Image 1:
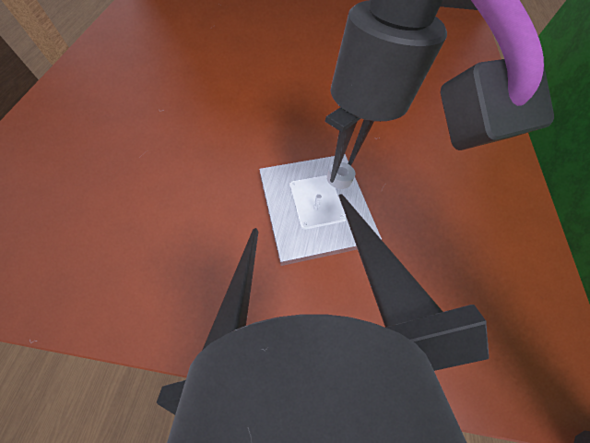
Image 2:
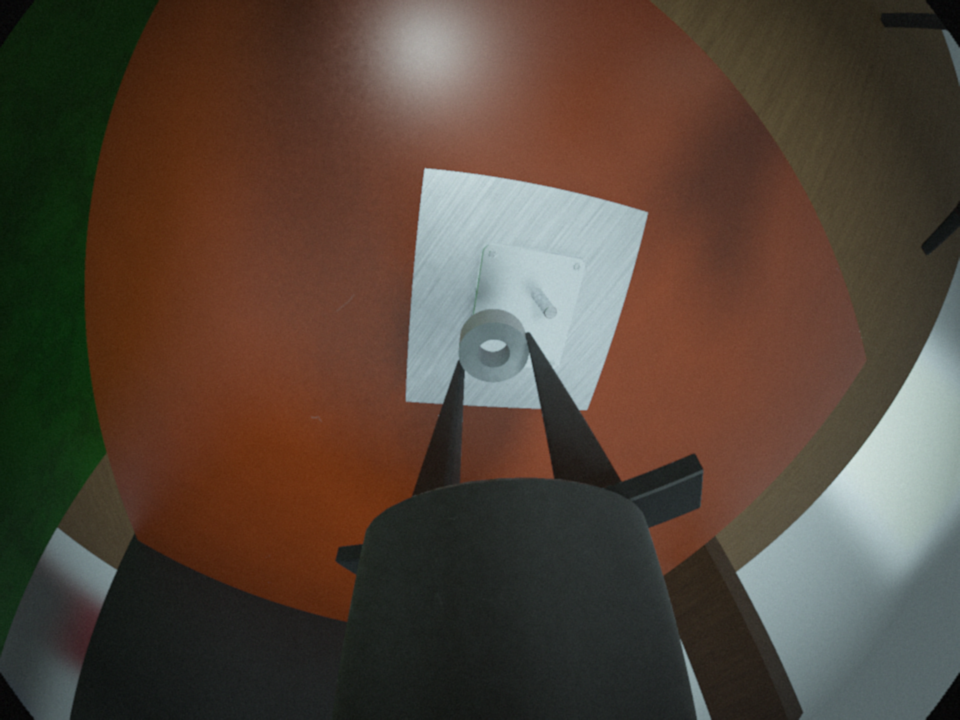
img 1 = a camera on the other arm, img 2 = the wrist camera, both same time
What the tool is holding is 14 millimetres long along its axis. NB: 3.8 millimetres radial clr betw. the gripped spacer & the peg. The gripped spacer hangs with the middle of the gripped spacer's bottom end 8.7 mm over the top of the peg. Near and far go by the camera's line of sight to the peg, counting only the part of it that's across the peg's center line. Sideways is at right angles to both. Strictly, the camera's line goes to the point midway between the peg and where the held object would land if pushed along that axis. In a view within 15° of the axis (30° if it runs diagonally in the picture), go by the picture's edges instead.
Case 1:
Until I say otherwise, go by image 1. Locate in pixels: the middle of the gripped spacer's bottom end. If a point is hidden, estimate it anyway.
(339, 179)

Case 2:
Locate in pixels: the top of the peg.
(318, 196)

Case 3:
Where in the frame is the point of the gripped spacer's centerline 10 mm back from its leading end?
(341, 173)

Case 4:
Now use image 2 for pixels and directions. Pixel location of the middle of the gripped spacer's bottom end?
(492, 338)

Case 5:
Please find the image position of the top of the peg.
(550, 312)

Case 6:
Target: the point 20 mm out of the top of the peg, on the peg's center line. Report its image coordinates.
(563, 329)

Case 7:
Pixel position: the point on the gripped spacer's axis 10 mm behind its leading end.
(493, 349)

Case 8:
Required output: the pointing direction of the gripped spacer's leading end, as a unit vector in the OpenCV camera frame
[0.00, -0.55, 0.83]

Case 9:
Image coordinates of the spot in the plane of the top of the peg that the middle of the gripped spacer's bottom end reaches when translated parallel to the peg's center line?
(490, 330)

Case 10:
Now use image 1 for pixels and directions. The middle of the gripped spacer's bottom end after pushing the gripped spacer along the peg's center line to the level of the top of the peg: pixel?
(337, 183)

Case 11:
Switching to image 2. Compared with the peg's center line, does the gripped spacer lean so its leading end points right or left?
Right
